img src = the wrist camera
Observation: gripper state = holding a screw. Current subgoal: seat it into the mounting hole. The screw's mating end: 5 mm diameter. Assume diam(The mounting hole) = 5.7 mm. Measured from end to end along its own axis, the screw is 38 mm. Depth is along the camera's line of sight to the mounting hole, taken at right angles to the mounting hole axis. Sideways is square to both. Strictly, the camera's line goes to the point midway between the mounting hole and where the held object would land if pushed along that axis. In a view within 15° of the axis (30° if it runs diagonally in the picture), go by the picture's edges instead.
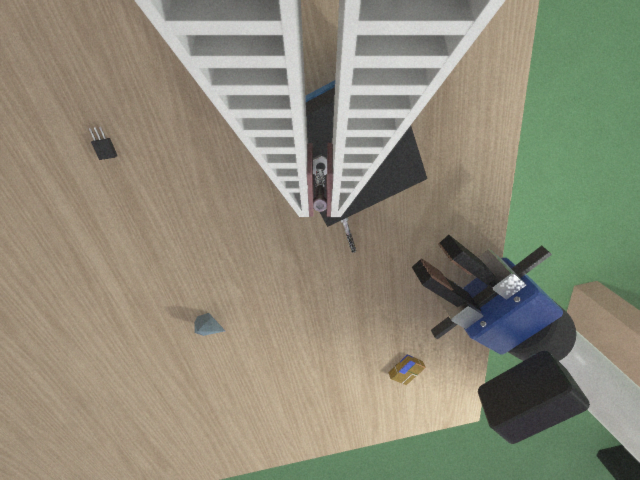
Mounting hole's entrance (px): (320, 167)
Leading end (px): (319, 172)
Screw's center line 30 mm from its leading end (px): (319, 197)
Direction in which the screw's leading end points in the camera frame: [0.00, -0.60, 0.80]
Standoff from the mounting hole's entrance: 3.0 mm
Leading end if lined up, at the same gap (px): (321, 168)
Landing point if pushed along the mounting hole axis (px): (319, 170)
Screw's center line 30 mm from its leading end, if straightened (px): (327, 190)

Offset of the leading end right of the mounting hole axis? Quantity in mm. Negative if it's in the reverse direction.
-1.6

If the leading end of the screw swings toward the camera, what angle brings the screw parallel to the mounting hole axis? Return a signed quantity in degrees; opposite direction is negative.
-4.4

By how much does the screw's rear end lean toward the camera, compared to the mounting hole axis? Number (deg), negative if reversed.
-4.4

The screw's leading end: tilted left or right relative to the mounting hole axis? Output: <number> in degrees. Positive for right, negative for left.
9.5

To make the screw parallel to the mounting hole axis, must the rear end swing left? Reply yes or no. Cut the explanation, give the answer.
No
